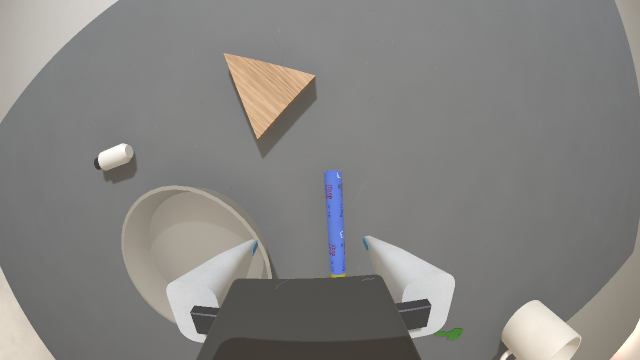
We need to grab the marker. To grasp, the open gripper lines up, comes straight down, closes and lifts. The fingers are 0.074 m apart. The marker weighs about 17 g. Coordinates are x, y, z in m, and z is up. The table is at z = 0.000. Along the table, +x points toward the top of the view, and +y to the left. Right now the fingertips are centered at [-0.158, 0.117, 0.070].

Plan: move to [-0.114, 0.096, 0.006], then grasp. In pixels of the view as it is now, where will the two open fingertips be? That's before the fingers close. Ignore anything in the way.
[291, 168] and [373, 166]

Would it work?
No.

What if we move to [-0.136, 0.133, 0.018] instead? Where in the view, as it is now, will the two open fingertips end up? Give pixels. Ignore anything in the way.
[249, 195] and [334, 192]

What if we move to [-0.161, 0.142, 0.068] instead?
[225, 244] and [327, 243]

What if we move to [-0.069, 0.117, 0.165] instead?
[183, 91] and [432, 83]

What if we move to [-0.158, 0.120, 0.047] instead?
[259, 230] and [354, 228]

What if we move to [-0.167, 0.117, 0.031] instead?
[267, 234] and [354, 231]

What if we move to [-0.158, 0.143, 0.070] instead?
[221, 241] and [325, 240]
